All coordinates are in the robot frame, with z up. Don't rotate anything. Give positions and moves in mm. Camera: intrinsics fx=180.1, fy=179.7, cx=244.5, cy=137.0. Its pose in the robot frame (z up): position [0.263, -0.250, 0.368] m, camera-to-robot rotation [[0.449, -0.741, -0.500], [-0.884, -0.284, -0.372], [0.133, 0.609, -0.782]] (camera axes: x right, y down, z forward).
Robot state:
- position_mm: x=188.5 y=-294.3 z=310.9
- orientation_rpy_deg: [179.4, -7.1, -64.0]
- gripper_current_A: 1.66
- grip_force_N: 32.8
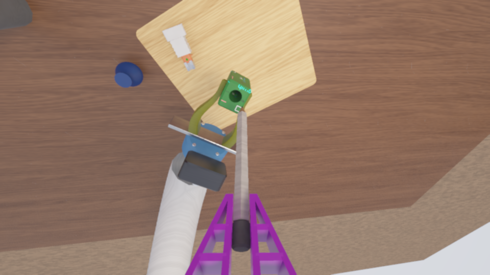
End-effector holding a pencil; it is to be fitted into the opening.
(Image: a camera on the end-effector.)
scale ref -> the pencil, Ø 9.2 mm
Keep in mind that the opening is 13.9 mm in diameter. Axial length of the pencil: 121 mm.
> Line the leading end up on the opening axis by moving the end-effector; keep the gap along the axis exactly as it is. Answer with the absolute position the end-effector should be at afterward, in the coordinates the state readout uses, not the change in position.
x=187.6 y=-286.8 z=309.7
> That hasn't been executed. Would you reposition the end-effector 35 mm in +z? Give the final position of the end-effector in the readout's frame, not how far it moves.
x=188.5 y=-294.3 z=345.9
